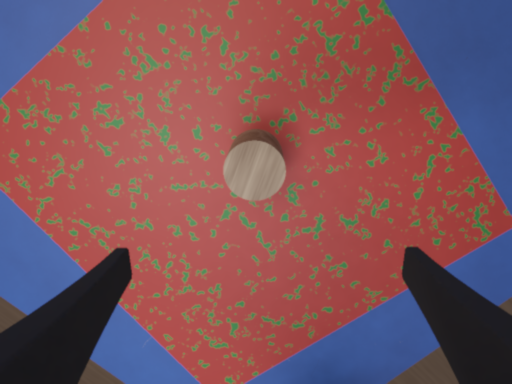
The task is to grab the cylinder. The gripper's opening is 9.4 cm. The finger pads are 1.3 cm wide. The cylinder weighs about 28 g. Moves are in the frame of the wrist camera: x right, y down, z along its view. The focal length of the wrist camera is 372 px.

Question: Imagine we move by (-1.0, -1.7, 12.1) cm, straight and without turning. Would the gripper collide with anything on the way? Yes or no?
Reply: No
